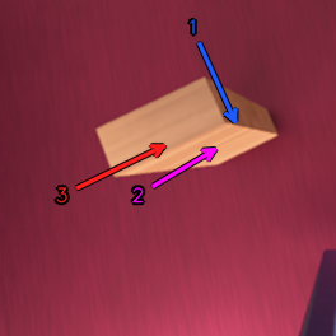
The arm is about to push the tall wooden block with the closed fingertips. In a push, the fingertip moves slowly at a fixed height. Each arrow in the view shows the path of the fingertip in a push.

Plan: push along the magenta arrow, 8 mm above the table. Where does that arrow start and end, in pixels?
From (153, 185) to (214, 149)

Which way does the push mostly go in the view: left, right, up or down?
right

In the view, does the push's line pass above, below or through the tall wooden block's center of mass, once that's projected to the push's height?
Through it

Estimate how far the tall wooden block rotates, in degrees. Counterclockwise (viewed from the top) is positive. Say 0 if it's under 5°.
0
